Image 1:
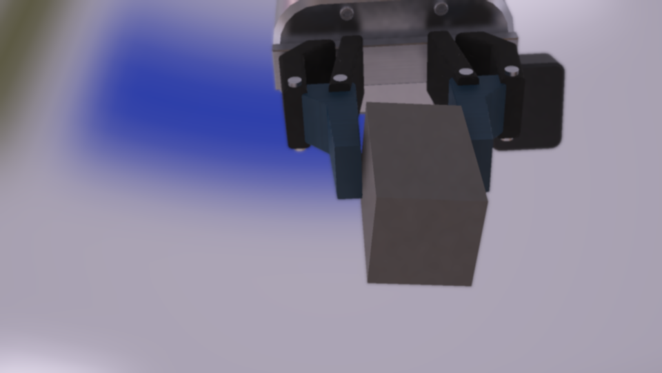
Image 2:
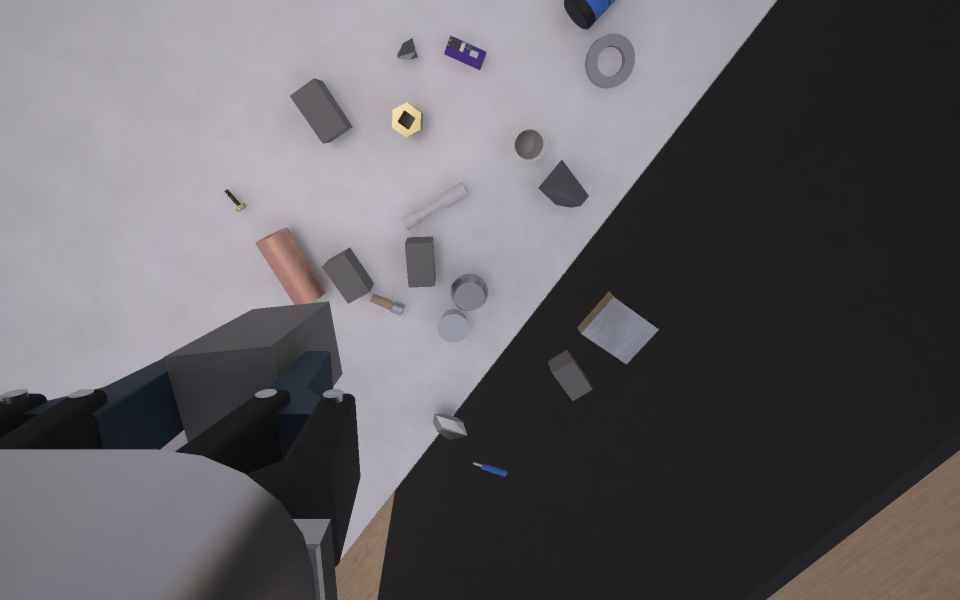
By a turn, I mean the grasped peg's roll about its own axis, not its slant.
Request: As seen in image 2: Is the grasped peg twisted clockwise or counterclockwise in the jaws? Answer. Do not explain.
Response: counterclockwise
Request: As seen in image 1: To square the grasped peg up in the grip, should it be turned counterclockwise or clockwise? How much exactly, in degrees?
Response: counterclockwise, 6°
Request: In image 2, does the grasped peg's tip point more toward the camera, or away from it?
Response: away
